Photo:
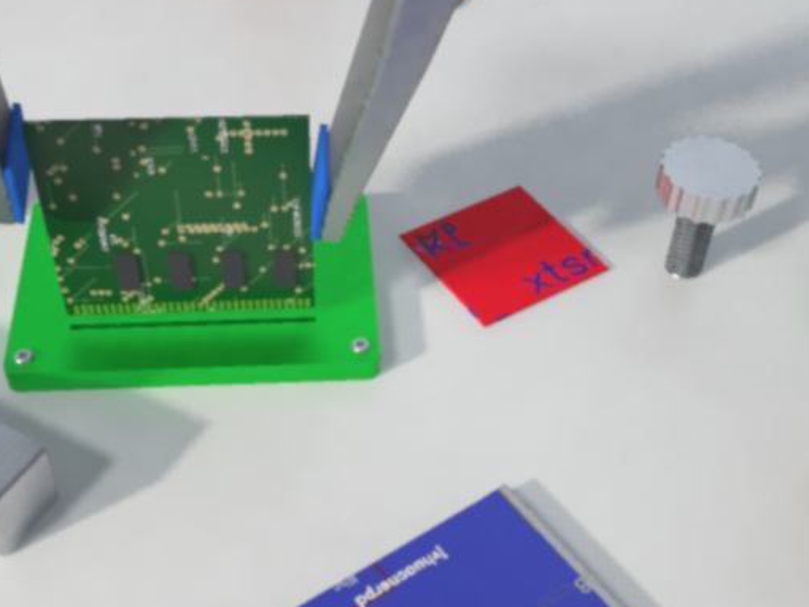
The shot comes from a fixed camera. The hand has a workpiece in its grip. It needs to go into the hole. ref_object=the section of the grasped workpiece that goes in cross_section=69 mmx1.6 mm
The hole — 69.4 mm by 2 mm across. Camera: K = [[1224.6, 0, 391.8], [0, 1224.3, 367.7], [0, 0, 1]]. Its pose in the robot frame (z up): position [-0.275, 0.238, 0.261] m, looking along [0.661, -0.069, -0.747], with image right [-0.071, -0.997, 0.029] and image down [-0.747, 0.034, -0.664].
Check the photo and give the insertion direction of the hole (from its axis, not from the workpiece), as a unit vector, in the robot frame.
[0.00, 0.00, -1.00]
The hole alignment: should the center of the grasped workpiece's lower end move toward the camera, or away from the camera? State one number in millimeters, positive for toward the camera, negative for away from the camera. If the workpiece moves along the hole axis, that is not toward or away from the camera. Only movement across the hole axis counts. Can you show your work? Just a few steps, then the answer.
Leading end at (192, 309), hole at (193, 323)
Gap along the axis ≈ 5.3 mm
Pushed straight in, it lands at (193, 323)
Its miss has a component of 0.1 px away from the camera
Scale that way ≈ 2.52 px/mm
Offset = 0.1 / 2.52 = 0.0 mm
So: 0.0
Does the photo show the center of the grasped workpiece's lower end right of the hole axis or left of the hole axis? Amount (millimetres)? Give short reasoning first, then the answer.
Leading end at (192, 309), hole at (193, 323)
Gap along the axis ≈ 5.3 mm
Pushed straight in, it lands at (193, 323)
Its miss has a component of 0.1 px left
Scale that way ≈ 3.55 px/mm
Offset = 0.1 / 3.55 = 0.0 mm
So: 0.0 mm
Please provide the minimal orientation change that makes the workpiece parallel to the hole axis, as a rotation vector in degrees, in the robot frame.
[0, 0, 0]
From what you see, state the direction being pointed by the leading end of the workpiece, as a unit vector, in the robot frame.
[0.01, 0.00, -1.00]
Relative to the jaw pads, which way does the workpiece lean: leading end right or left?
Right
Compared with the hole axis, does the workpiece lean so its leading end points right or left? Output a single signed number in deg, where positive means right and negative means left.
0
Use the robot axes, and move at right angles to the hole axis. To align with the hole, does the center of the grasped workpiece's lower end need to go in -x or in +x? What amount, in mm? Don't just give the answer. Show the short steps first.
Move right ≈ 0.0 mm, along [0.13, -0.99, 0.00]
Move away from the camera ≈ -0.1 mm, along [0.99, 0.13, 0.00]
x: 0.0 × 0.13 + -0.1 × 0.99 = -0.1 mm
So: -x, 0.1 mm
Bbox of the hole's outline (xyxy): [73, 316, 312, 329]
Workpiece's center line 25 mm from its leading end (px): (183, 244)
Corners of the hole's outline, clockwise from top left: (73, 324), (312, 316), (312, 322), (73, 329)
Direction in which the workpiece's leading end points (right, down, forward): [-0.03, 0.66, 0.75]
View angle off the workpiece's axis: 44 deg
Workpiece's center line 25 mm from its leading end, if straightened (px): (183, 244)
